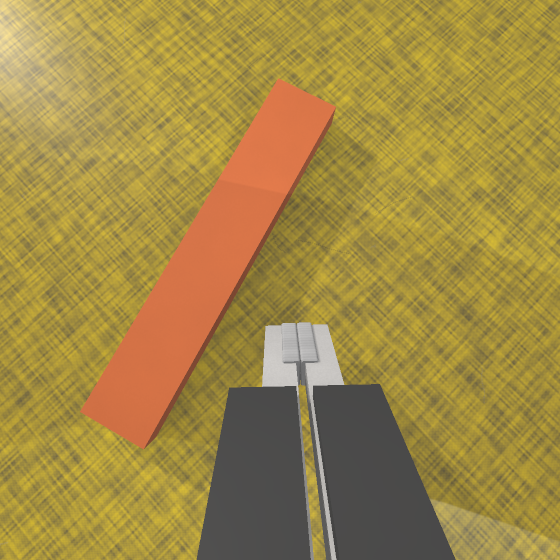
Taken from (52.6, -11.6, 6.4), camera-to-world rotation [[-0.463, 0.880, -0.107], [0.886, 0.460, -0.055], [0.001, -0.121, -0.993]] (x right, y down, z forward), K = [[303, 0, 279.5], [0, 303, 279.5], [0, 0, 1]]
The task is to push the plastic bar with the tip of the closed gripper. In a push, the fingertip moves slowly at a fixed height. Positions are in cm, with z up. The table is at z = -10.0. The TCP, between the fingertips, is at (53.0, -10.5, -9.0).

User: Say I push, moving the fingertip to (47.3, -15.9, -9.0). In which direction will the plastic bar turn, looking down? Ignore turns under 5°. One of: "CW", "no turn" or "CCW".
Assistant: CCW

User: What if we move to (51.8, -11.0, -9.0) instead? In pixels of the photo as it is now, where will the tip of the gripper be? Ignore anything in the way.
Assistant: (297, 308)

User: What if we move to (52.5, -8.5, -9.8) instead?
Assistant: (332, 342)

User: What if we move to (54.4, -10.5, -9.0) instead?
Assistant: (283, 359)

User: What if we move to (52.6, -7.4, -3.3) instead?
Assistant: (401, 379)
